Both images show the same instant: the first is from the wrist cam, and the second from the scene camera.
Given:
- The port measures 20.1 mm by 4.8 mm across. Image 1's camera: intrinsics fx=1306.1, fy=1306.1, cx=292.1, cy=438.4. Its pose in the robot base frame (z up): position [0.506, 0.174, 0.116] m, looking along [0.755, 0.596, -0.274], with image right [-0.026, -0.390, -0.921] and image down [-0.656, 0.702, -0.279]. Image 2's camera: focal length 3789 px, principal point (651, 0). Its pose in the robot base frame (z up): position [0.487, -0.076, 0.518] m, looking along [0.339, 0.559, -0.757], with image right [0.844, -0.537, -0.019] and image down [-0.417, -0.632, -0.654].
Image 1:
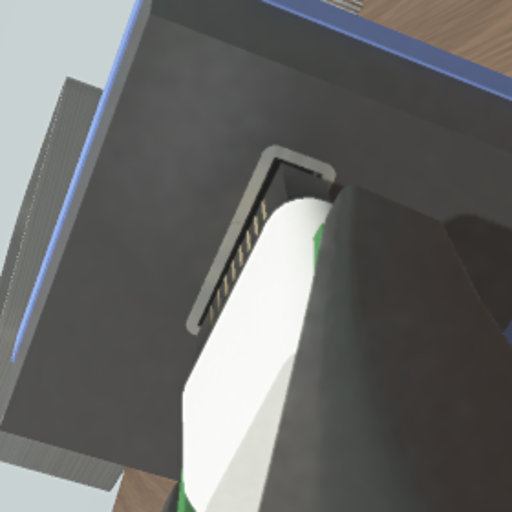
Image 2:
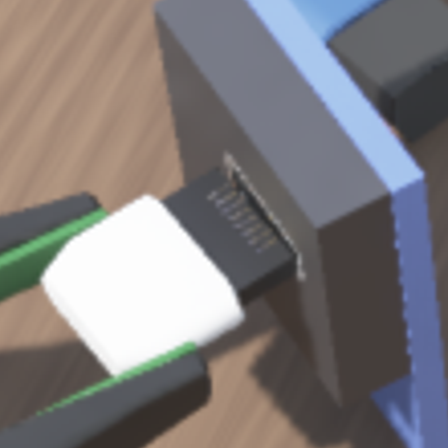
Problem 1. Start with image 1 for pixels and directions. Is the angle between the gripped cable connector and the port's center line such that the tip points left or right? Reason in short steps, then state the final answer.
Tip at (258, 260)
20 mm back along its center line: (272, 378)
If it were straight, that would be at (260, 395)
The difference has a component of 12.2 px right
At about 12.24 px/mm, that's 12.2 / 12.24 = 1.0 mm
Its back end leans asin(1.0 / 20) = 3° that way, so its tip points left
Final answer: left
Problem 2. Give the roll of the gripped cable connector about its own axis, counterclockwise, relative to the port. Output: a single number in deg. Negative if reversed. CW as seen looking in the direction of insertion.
-3
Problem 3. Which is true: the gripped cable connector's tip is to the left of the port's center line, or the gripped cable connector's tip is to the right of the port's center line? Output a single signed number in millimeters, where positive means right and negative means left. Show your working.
Tip at (258, 260), port at (257, 253)
Gap along the axis ≈ 1.1 mm
Pushed straight in, it lands at (258, 254)
Its miss has a component of 1.0 px right
Scale that way ≈ 10.61 px/mm
Offset = 1.0 / 10.61 = 0.1 mm
Final answer: 0.1
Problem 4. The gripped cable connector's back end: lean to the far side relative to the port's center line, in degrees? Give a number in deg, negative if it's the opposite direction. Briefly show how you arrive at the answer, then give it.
Tip at (258, 260)
20 mm back along its center line: (272, 378)
If it were straight, that would be at (260, 395)
The difference has a component of 16.1 px to the near side
At about 9.56 px/mm, that's 16.1 / 9.56 = 1.7 mm
Its back end leans asin(1.7 / 20) = 5° that way, so its tip points to the far side
Final answer: -5
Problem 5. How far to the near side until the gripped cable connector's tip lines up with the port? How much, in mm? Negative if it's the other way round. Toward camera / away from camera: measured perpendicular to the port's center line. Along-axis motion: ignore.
0.1
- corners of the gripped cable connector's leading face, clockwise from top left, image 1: (281, 161), (326, 179), (238, 351), (195, 336)
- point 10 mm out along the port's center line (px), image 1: (258, 315)
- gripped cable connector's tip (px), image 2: (257, 219)
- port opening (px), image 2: (264, 215)
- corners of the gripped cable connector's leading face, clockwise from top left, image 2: (216, 165), (295, 255), (297, 273), (219, 184)
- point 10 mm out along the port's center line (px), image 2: (202, 246)
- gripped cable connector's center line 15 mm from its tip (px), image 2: (169, 273)
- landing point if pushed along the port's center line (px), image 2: (264, 215)
